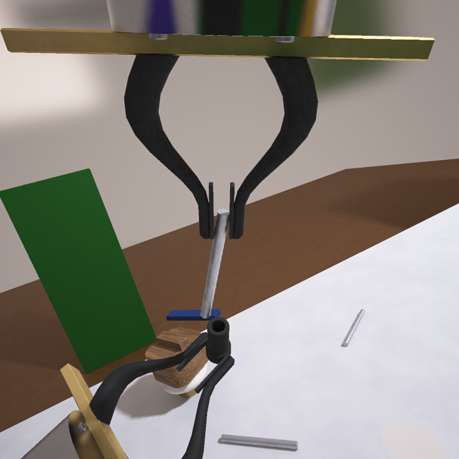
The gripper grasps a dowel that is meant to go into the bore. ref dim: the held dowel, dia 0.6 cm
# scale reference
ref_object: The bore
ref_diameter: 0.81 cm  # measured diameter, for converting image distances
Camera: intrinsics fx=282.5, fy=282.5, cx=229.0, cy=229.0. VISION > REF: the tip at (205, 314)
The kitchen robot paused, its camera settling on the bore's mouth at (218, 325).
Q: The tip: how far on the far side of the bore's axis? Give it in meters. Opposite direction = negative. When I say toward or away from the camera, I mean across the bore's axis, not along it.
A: 0.0054

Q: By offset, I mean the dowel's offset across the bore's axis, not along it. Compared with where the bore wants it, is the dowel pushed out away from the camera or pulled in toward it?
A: Pushed out

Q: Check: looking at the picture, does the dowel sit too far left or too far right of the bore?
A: Too far left

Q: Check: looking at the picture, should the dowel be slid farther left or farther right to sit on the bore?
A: Farther right

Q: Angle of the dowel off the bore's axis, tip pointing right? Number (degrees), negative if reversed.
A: -8

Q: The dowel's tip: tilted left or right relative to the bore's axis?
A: left
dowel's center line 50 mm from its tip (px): (217, 250)
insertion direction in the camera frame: [-0.02, 0.82, 0.57]
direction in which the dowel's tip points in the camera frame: [-0.16, 0.81, 0.56]
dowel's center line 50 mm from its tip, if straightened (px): (202, 249)
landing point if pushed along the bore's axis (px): (205, 318)
